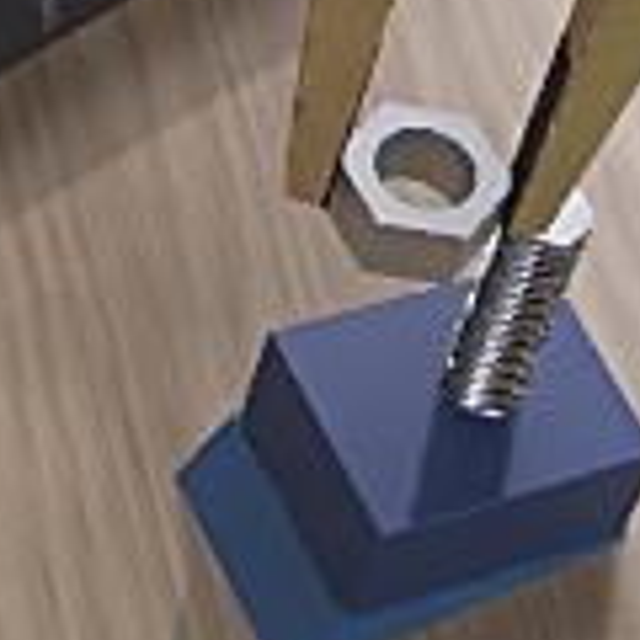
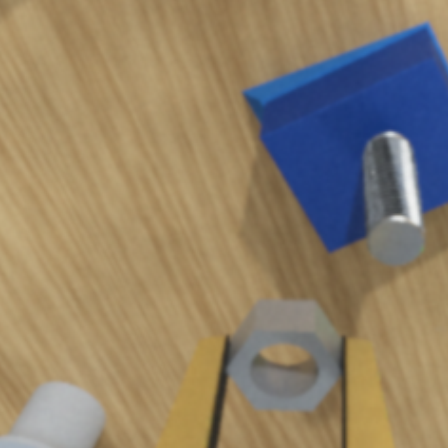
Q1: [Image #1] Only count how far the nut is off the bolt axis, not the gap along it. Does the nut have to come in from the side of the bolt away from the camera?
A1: No
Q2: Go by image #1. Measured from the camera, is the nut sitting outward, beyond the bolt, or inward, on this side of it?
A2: Inward
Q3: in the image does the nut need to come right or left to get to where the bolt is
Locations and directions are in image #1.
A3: right
